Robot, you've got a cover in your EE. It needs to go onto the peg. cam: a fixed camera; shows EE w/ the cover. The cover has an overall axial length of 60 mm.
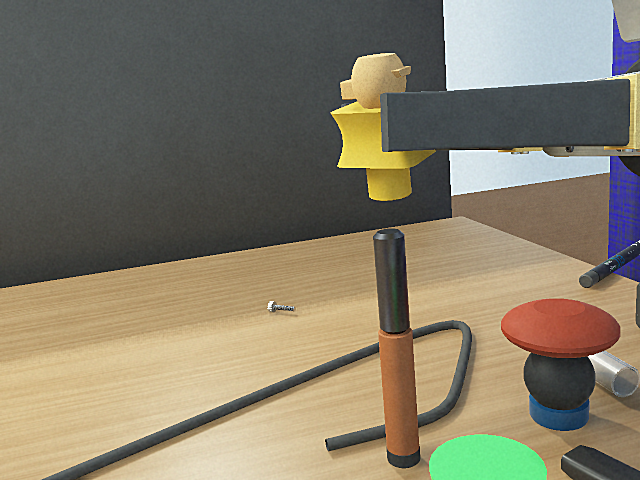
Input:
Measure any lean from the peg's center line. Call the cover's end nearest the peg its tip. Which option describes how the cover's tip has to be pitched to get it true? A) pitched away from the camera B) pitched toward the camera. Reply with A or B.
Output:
B
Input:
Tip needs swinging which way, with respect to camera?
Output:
Toward the camera.
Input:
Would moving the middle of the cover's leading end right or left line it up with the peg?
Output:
Left
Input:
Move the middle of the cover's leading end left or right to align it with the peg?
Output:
Left
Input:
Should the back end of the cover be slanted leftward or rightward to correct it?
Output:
It should be slanted rightward.
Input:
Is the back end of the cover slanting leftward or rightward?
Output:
It slants leftward.
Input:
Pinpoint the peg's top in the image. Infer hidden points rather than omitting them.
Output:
(388, 231)
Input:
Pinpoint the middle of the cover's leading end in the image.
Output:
(390, 194)
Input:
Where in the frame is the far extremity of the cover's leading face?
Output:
(389, 188)
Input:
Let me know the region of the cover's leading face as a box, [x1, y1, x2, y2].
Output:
[369, 187, 411, 201]
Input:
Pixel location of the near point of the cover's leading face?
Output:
(390, 200)
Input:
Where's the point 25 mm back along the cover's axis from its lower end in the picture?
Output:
(384, 139)
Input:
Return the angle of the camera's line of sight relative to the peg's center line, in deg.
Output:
76.0
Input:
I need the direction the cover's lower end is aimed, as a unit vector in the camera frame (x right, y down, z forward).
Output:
[0.13, 0.93, 0.35]
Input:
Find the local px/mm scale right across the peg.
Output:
2.2
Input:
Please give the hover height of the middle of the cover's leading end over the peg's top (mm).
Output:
16.5
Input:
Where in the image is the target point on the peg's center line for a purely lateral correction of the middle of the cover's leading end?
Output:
(385, 195)
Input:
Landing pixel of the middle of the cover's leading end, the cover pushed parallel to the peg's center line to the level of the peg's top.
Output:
(392, 230)
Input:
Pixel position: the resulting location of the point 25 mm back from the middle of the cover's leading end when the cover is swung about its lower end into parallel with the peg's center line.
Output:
(386, 137)
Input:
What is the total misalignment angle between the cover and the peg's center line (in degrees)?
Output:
6.8
